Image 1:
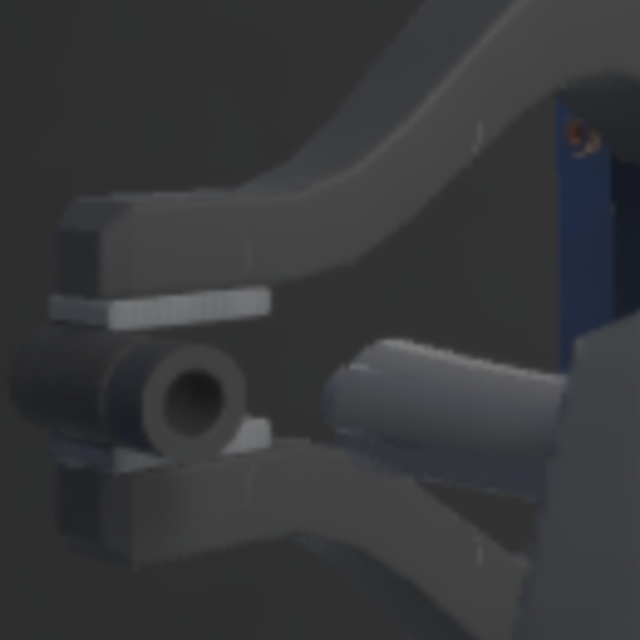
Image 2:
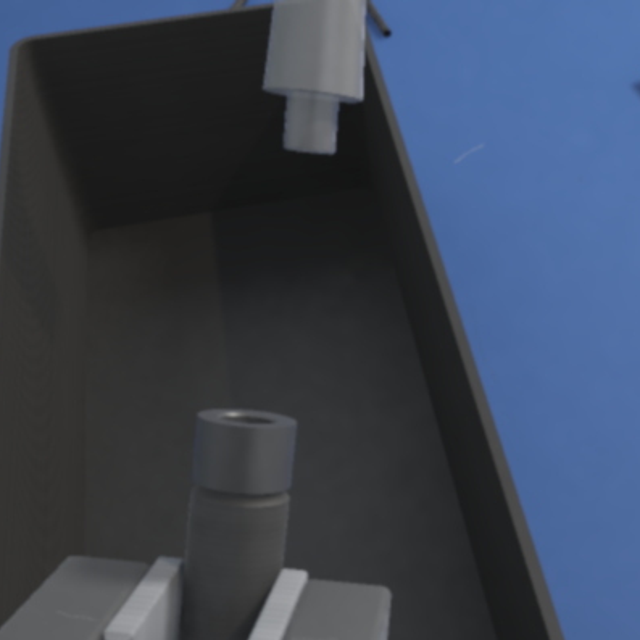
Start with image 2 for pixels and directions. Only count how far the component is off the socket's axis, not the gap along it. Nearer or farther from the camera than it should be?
farther
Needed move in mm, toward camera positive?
1 mm
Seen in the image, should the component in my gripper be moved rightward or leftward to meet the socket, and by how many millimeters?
Leftward, 3 mm
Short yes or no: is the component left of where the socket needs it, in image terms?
No
